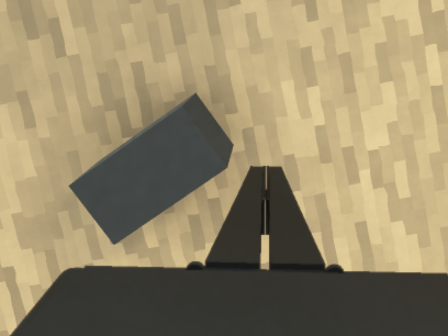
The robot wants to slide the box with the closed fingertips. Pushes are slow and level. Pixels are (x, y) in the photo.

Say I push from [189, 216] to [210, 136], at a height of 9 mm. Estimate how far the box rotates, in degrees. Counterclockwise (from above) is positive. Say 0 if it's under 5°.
27
